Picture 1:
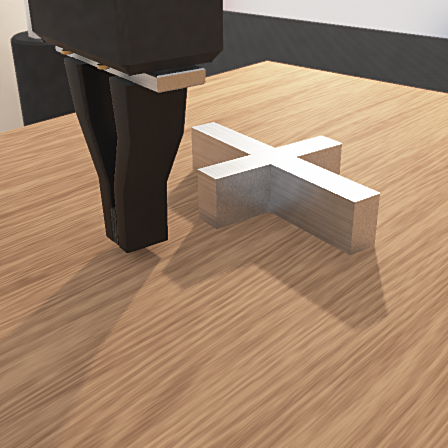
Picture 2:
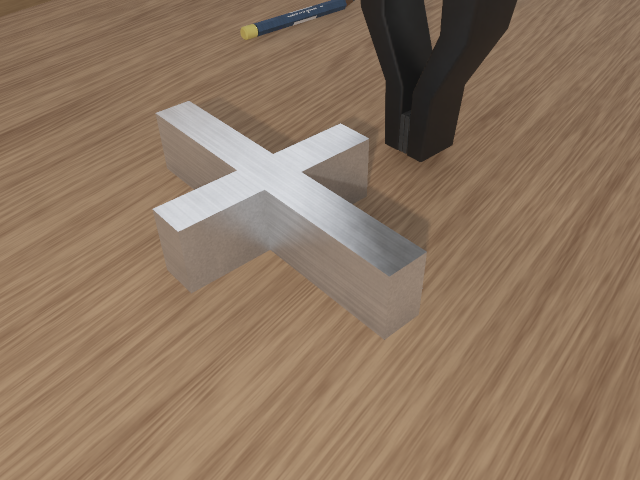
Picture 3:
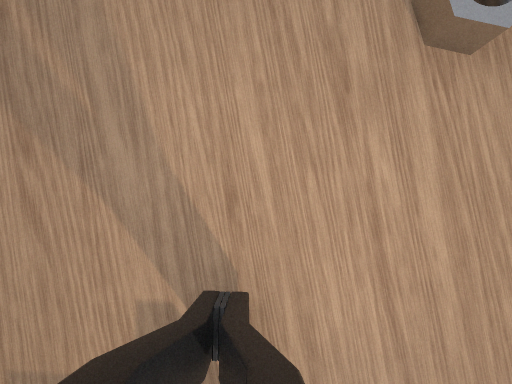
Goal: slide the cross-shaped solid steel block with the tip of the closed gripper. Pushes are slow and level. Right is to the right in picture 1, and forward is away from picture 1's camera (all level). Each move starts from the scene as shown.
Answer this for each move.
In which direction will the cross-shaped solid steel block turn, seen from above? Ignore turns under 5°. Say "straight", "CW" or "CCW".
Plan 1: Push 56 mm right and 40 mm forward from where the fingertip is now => straight
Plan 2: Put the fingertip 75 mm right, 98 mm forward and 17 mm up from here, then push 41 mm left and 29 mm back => CCW
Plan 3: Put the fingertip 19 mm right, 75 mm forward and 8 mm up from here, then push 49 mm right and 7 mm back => CW
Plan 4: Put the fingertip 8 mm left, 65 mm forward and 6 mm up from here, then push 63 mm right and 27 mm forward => CW
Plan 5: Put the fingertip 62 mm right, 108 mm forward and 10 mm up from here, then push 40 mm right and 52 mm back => CW
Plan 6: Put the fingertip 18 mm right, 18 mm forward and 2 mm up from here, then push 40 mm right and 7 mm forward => CCW
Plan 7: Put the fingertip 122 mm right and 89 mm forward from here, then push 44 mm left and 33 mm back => straight
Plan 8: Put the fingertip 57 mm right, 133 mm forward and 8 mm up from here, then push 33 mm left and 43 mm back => CCW
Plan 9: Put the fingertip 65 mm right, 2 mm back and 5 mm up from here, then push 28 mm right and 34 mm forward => CCW
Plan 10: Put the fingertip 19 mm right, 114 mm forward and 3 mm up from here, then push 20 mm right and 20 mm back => straight
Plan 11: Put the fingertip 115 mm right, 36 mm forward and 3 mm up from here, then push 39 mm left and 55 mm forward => CCW
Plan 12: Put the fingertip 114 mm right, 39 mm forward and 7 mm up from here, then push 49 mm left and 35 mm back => CW
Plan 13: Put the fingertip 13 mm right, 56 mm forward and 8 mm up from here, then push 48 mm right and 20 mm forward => CW
